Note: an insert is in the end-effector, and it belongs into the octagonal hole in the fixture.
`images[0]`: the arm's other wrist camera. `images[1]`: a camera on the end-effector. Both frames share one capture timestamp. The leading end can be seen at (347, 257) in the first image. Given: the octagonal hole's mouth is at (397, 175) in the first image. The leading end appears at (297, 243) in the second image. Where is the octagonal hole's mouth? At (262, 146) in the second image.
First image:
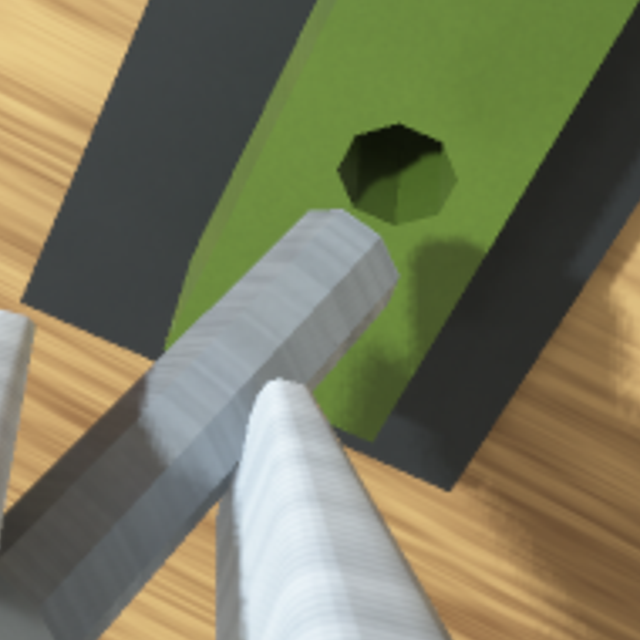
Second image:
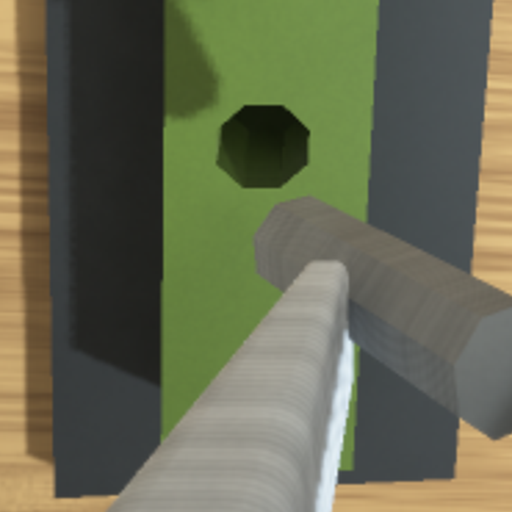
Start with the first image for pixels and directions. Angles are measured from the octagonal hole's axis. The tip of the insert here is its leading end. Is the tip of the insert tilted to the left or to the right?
The tip is tilted to the right.
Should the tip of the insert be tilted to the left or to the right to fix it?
The tip should be tilted to the left.
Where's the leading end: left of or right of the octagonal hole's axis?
Left
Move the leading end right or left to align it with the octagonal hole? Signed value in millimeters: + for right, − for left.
4
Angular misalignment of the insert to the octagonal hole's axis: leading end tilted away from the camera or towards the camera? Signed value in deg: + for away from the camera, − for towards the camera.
-8.2
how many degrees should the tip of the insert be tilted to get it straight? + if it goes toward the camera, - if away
-8.2°
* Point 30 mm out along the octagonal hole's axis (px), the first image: (377, 384)
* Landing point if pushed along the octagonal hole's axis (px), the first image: (363, 142)
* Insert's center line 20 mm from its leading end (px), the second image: (381, 294)
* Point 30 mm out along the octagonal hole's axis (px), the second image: (249, 290)
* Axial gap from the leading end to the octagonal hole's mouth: 19 mm
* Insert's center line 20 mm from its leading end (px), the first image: (207, 408)
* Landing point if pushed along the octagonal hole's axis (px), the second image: (299, 160)
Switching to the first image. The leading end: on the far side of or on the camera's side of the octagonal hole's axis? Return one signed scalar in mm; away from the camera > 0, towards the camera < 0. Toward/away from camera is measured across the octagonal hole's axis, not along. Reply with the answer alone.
-3
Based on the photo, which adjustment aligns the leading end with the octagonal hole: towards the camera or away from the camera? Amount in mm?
3 mm away
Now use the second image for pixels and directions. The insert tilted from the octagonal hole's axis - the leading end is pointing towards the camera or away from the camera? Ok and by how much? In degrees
17.2° away
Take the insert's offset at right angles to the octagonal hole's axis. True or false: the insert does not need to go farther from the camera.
True
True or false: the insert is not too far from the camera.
False
